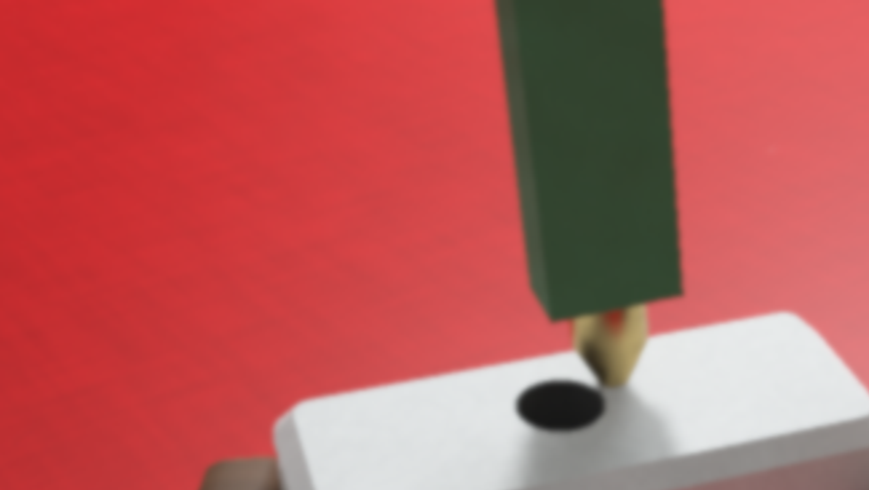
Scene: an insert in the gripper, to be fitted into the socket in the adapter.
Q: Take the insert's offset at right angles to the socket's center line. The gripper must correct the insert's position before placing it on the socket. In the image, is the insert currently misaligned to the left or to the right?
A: To the right

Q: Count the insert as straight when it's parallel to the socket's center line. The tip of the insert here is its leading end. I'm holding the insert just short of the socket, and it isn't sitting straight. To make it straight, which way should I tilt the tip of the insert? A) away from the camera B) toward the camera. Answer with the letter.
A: A

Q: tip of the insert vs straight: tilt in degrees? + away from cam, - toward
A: -6°

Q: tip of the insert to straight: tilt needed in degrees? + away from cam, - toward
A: +6°

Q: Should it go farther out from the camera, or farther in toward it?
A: Farther in toward the camera, 3 mm.

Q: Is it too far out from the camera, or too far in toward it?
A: Too far out from the camera, 3 mm.

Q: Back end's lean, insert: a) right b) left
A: b

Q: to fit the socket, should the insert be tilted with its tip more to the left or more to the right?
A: left
